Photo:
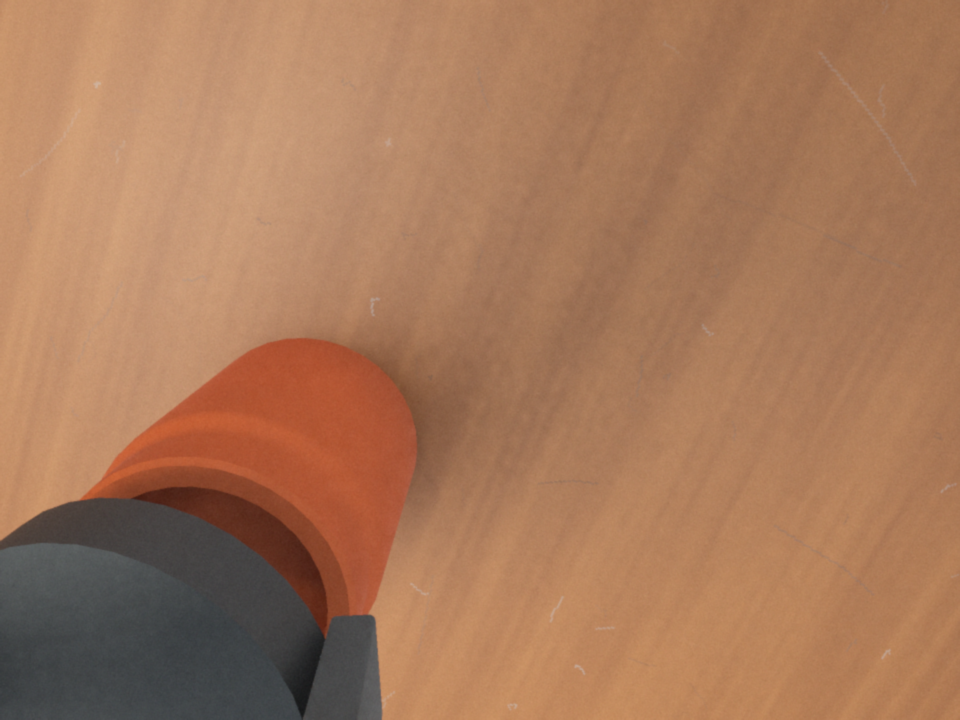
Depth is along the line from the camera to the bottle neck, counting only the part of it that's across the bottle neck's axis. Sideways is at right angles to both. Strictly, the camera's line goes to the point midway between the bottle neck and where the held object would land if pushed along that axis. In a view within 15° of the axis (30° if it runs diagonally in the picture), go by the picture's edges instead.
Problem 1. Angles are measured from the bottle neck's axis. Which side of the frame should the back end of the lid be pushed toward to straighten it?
Right

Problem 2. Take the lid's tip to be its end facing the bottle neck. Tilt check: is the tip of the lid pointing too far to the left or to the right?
right

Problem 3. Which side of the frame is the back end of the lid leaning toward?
Left

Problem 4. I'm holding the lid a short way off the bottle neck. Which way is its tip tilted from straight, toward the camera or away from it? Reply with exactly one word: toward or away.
toward

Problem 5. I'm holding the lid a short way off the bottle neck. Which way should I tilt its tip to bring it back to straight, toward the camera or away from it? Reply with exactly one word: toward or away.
away

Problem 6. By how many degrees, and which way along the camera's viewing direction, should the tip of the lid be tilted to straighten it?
8° away from the camera
